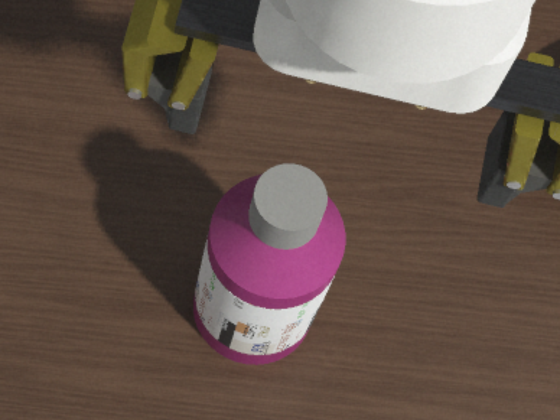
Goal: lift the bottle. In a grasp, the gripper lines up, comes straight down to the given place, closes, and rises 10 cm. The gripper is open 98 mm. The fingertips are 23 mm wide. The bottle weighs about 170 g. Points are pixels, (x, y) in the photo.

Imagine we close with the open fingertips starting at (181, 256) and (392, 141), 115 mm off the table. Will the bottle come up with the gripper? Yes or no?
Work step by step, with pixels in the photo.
Way in: clear.
The fingers overlap it by 11 mm from their tips.
Width at the pads: 27 mm
Once gripped, the pads press on it head-on.
Weight: about 170 g
Center of mass: (266, 266), 4 mm horizontally from the middle of where it's gripped
The pads can hold that.
Answer: Yes
